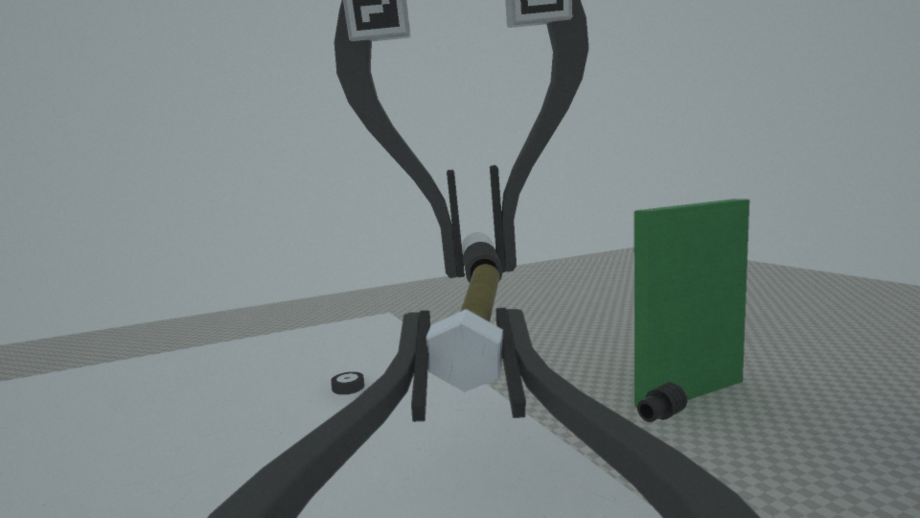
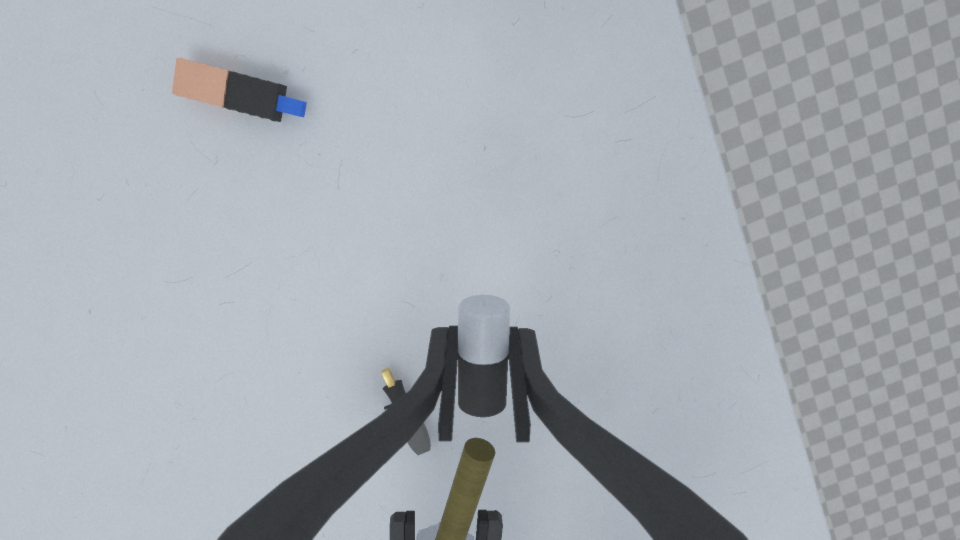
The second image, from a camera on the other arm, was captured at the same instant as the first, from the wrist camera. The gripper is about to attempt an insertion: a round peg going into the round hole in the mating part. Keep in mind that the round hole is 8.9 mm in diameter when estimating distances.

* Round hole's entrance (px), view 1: (484, 272)
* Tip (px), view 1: (486, 276)
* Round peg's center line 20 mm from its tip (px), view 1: (476, 310)
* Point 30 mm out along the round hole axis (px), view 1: (495, 312)
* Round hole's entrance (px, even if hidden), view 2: (482, 402)
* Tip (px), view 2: (479, 449)
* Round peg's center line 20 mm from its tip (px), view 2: (460, 506)
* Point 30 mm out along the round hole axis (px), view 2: (480, 499)
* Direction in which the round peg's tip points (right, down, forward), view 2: [0.24, -0.87, -0.42]
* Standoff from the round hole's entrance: 11.5 mm
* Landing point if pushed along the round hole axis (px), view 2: (480, 409)
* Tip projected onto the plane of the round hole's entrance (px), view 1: (482, 263)
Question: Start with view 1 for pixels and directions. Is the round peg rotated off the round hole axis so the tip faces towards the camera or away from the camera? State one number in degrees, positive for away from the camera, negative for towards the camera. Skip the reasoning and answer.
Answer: -1
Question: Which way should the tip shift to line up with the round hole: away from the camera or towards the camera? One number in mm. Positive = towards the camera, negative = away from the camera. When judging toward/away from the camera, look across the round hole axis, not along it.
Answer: -3.0
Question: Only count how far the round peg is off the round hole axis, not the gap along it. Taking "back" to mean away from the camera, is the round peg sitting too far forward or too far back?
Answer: too far forward
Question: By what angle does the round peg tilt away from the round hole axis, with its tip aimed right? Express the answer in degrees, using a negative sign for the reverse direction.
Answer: +14
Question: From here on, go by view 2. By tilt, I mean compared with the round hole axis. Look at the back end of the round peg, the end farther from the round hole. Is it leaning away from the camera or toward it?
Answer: Away
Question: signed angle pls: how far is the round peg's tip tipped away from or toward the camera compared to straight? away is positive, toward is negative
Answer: -4°
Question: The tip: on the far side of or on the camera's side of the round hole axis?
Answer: Camera's side
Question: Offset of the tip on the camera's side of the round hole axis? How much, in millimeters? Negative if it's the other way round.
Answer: +3.0
